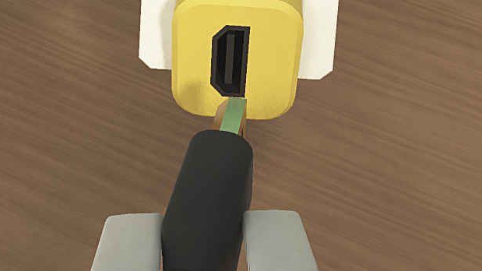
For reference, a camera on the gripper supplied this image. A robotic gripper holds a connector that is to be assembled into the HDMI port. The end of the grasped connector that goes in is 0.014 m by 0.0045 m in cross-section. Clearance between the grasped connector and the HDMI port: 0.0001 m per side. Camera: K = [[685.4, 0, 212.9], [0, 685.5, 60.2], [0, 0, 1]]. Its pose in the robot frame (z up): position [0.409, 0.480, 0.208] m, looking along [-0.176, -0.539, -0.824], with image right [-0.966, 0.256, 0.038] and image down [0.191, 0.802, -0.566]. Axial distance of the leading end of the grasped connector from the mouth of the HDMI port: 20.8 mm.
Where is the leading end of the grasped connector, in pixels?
(232, 131)
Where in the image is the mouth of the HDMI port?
(229, 62)
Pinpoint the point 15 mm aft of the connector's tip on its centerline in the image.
(213, 198)
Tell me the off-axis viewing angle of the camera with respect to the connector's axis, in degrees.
41°
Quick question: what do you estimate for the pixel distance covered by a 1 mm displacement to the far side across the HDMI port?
4.4
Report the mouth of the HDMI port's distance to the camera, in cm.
12.7 cm
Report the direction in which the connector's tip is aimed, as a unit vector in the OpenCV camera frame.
[0.20, -0.56, 0.81]
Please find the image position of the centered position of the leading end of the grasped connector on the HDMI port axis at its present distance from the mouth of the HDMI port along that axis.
(223, 136)
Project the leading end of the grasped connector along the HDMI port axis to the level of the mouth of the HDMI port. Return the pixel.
(236, 56)
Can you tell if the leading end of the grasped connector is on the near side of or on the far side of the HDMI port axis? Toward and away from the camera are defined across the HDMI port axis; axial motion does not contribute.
Near side
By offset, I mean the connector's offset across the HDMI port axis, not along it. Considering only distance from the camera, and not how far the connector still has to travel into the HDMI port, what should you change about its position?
Move it farther from the camera
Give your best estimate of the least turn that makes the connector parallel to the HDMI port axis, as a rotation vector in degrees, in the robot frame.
[-1, -2, 7]
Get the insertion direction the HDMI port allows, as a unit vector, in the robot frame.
[-0.32, -0.88, -0.34]
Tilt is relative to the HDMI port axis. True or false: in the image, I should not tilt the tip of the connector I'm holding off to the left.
False
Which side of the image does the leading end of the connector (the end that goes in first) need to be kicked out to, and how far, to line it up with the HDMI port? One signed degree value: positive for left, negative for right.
8°
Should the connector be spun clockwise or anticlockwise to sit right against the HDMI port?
clockwise
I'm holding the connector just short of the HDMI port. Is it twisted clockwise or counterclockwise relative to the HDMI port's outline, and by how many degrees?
Counterclockwise, 2 degrees.
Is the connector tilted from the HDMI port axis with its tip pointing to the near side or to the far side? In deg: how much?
0°
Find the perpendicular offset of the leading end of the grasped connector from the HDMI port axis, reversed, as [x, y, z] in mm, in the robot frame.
[1.4, 0.0, -1.3]
